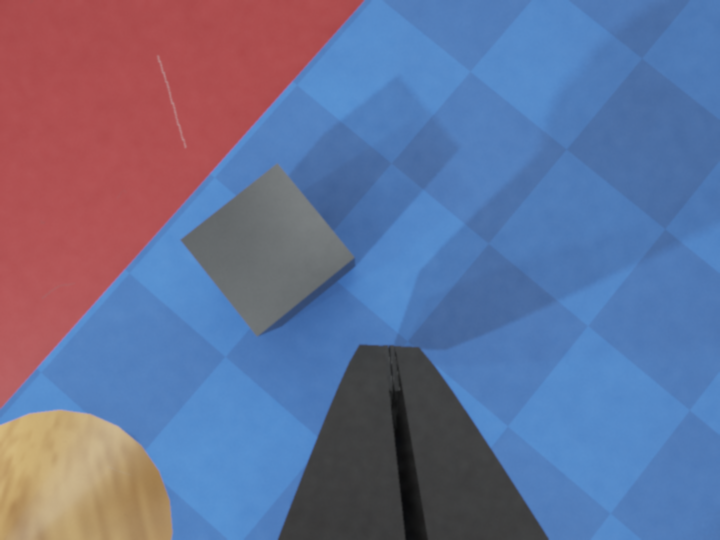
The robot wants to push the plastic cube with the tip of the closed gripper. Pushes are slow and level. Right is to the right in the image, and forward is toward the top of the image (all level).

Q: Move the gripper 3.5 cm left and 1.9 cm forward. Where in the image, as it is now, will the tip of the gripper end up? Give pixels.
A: [273, 306]

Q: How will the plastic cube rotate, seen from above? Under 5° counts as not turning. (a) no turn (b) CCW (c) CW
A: c
